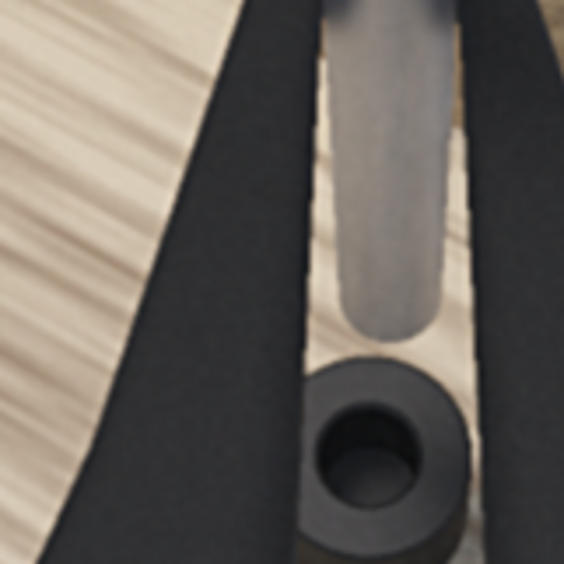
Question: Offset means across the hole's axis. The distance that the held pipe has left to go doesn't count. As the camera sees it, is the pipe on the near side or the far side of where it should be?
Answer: the far side
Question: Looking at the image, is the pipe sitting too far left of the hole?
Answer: No
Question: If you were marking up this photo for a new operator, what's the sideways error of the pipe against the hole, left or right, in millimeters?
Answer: Right, 2 mm
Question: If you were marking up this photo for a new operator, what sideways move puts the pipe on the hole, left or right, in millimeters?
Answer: Left, 2 mm
